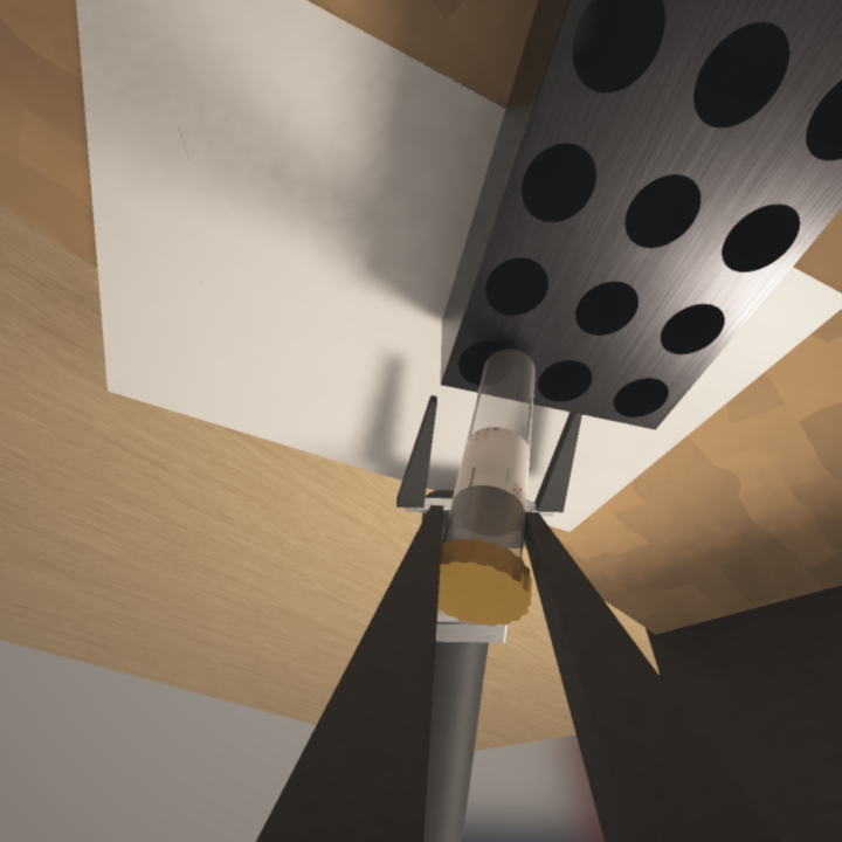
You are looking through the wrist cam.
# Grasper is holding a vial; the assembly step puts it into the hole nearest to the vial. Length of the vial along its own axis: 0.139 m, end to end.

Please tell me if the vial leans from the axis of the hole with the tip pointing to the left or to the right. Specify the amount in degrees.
Right, 9°
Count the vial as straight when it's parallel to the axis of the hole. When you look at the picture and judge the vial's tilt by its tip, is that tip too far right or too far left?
The tip is too far right.
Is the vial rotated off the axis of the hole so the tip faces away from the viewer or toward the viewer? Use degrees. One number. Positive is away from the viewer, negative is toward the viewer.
8
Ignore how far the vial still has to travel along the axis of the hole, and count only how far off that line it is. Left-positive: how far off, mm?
-13 mm
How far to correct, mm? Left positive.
13 mm
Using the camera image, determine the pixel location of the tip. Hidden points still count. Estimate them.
[509, 370]
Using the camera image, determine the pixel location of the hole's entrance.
[485, 364]
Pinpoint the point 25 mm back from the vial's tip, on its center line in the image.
[505, 395]
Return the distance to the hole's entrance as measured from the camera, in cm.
26.2 cm
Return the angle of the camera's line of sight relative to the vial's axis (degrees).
31°
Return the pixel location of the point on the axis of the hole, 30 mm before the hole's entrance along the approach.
[488, 399]
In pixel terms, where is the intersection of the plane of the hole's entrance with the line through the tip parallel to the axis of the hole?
[508, 362]
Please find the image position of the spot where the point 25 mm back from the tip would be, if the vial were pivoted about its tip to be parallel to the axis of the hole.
[514, 400]
